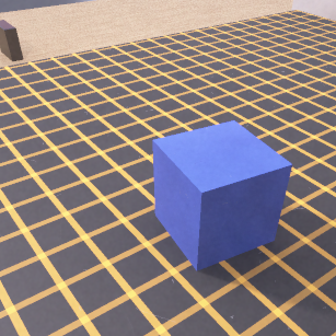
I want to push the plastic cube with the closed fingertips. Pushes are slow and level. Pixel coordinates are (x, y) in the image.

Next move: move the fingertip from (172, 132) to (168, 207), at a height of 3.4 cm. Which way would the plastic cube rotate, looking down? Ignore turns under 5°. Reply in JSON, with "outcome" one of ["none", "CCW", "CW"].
{"outcome": "CCW"}
